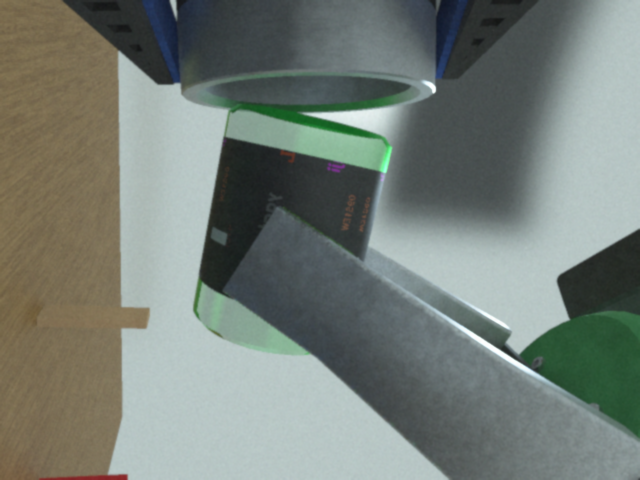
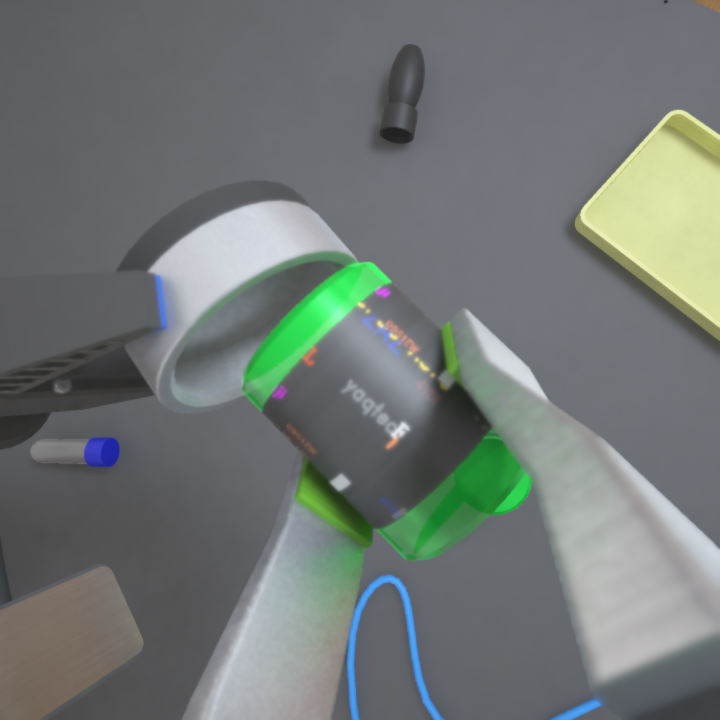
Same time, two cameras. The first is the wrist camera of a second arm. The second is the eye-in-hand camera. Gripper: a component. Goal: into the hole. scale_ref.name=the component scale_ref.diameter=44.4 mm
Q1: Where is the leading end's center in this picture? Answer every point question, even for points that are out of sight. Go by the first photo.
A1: [312, 122]

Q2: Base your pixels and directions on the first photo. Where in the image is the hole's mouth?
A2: [308, 98]

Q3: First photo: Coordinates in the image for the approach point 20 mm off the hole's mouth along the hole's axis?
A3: [310, 180]

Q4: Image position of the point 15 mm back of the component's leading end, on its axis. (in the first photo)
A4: [300, 177]

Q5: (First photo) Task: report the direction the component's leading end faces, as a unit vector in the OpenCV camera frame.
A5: [0.21, -0.96, -0.16]

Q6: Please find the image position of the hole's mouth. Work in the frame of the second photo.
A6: [268, 338]

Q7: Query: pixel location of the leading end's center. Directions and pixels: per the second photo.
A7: [304, 324]

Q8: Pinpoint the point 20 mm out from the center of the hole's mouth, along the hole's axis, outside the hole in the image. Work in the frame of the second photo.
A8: [314, 398]

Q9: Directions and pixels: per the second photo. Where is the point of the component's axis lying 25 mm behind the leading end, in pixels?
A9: [376, 396]

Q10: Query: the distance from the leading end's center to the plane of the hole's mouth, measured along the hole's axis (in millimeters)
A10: 5

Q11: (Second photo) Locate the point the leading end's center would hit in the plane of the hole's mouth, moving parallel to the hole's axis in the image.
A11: [293, 310]

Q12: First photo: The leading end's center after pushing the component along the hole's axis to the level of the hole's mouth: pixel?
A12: [311, 104]

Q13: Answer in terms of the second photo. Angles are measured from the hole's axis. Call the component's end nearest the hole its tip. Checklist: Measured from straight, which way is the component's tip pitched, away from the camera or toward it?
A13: The tip is pitched 11.6° toward the camera.

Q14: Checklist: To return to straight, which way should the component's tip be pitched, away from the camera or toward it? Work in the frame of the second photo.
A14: The tip should be pitched 11.6° away from the camera.

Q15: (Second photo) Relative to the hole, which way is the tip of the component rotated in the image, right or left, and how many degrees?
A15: Left, 6.8 degrees

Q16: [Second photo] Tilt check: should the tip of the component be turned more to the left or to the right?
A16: right

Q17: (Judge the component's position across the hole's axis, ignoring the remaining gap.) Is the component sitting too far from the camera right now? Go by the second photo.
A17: No

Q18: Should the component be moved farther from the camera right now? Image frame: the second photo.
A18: Yes
